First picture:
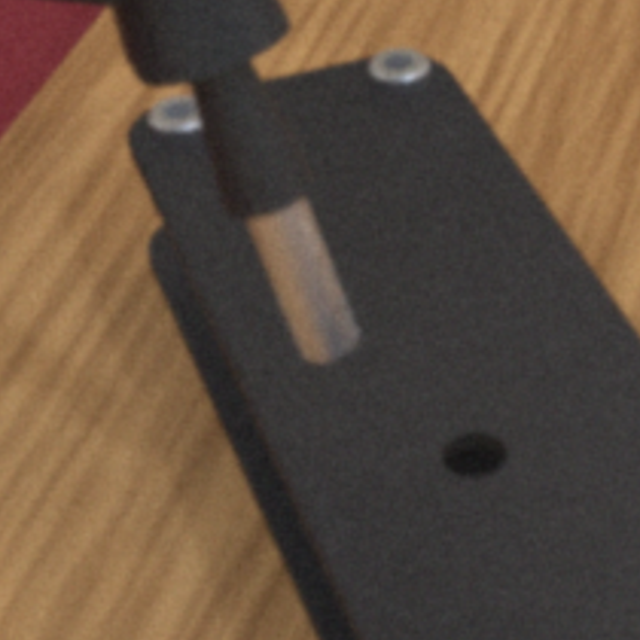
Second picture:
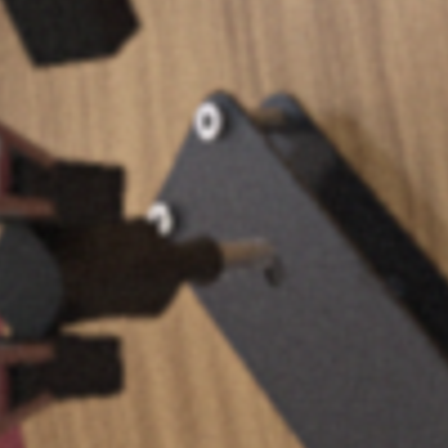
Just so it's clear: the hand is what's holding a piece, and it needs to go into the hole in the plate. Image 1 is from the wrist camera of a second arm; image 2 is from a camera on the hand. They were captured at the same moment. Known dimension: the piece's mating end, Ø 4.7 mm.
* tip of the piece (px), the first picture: (330, 345)
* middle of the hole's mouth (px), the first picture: (474, 454)
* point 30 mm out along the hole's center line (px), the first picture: (457, 149)
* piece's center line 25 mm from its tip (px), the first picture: (217, 64)
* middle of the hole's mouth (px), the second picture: (274, 271)
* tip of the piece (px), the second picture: (261, 253)
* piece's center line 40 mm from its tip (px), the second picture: (75, 275)
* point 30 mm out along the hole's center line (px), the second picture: (122, 291)
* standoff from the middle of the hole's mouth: 11 mm
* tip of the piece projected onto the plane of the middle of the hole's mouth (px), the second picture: (315, 247)
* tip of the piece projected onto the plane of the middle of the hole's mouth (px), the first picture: (342, 452)

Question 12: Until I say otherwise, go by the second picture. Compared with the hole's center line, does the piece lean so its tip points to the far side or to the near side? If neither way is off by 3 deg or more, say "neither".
far side

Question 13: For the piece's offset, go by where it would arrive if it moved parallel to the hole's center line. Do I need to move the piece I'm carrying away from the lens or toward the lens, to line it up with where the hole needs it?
I need to move it away from the lens.

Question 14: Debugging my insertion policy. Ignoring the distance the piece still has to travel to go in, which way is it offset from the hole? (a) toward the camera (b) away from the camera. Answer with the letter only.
a
